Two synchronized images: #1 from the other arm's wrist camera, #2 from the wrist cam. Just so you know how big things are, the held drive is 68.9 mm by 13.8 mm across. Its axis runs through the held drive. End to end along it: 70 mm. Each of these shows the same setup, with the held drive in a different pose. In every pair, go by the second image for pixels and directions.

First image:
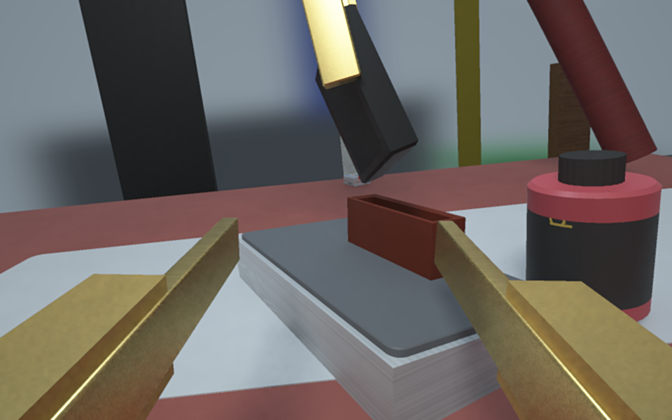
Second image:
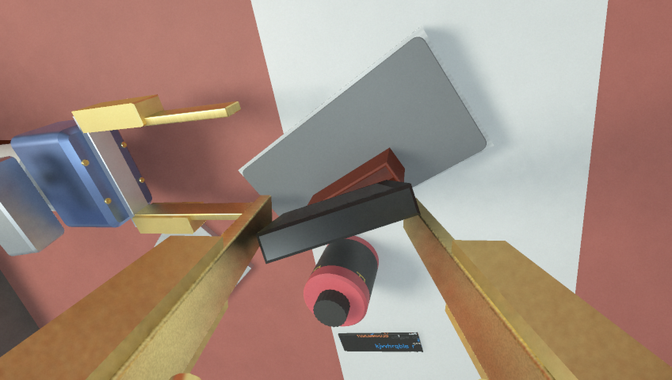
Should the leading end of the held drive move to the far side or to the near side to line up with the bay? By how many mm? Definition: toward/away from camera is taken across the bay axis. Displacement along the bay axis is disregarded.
far side, 4.8 mm
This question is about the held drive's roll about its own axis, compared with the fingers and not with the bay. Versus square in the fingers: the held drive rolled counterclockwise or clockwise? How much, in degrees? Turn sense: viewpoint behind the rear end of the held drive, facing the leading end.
counterclockwise, 19°
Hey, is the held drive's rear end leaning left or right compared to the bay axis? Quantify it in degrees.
right, 3°
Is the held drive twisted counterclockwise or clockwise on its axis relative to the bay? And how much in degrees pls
clockwise, 17°
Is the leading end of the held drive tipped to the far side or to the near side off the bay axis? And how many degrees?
far side, 28°
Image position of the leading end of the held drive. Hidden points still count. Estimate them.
[338, 206]
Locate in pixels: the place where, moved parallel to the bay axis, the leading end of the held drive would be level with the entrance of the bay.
[344, 191]
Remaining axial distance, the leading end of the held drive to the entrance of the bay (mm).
20.7 mm

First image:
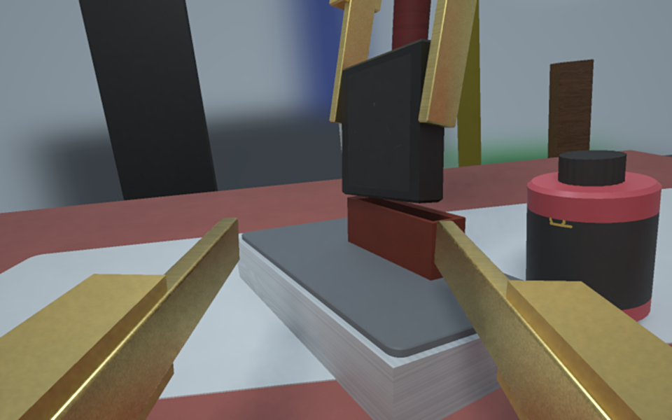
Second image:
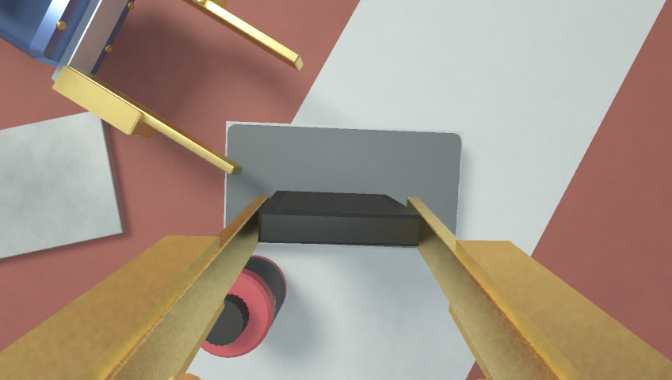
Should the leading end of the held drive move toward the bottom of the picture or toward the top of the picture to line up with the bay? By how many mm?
down, 8.2 mm
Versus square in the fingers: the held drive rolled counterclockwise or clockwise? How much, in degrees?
clockwise, 2°
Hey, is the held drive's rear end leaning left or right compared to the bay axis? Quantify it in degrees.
right, 5°
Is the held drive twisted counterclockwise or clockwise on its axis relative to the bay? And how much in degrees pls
0°
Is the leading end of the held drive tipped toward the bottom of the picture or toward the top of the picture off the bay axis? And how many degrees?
up, 4°
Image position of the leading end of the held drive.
[331, 202]
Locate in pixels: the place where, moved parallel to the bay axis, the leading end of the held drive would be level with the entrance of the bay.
[331, 202]
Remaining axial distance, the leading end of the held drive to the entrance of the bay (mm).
5.0 mm
